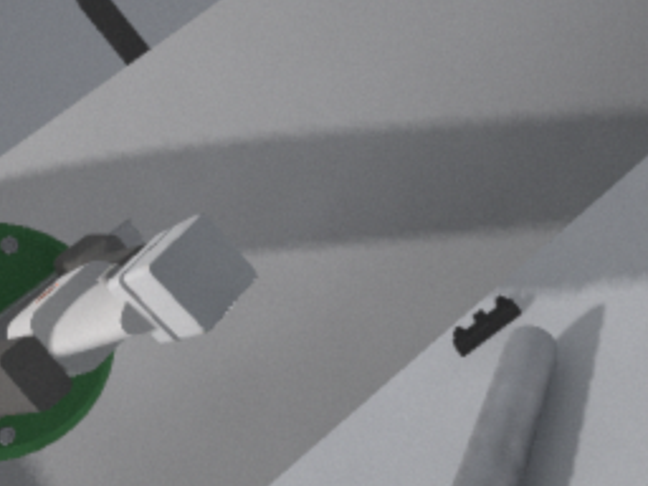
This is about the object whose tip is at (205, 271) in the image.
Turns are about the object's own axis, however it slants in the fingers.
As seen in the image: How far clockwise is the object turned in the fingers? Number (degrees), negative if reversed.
-5
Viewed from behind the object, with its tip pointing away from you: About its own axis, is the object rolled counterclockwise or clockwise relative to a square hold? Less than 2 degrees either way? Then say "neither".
Clockwise
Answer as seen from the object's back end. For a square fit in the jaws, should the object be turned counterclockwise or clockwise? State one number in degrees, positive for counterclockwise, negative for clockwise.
5
